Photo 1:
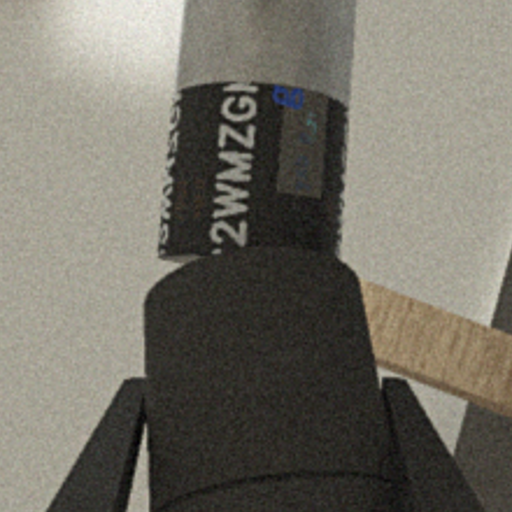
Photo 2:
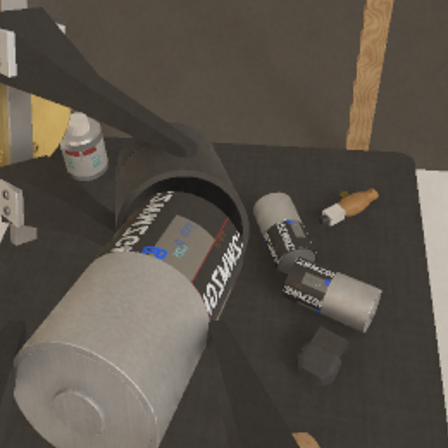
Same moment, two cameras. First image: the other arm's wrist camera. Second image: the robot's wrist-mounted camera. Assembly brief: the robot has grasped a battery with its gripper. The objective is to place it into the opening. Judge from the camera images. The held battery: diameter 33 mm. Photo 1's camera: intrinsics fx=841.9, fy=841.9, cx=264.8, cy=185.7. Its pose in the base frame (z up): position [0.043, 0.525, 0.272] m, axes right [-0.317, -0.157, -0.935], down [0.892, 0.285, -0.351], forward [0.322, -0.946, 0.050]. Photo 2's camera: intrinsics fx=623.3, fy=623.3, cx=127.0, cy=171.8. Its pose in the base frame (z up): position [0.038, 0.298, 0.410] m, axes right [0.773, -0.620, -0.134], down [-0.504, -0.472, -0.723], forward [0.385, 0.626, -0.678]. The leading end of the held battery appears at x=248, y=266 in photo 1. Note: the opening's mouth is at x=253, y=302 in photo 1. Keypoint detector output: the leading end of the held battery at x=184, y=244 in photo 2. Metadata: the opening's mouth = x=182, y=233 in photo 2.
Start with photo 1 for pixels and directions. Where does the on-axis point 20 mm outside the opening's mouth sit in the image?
x=242, y=207
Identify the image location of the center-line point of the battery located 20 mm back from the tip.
x=256, y=158
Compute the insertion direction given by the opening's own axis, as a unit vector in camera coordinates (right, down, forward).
[0.11, 0.82, -0.56]
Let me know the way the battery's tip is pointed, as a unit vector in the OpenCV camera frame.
[-0.08, 0.98, -0.17]
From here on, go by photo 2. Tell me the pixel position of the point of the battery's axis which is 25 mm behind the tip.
x=150, y=298
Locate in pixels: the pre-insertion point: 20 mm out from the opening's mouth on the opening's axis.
x=189, y=265
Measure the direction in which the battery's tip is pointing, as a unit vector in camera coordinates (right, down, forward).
[0.41, -0.44, 0.80]
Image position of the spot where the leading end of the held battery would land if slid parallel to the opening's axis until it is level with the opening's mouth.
x=182, y=233
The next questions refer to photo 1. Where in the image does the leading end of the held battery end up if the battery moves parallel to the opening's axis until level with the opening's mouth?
x=252, y=302
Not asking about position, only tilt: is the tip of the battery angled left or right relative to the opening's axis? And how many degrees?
11.1 deg left
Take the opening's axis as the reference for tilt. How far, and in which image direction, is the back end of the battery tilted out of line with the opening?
11.1° to the right
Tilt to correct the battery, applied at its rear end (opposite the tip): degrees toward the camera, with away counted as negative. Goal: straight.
-24.6°
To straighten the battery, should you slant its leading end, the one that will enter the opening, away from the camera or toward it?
toward
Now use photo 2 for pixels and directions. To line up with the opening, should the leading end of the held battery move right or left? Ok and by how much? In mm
0.0 mm
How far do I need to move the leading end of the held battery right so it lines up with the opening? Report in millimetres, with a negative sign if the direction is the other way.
0.0
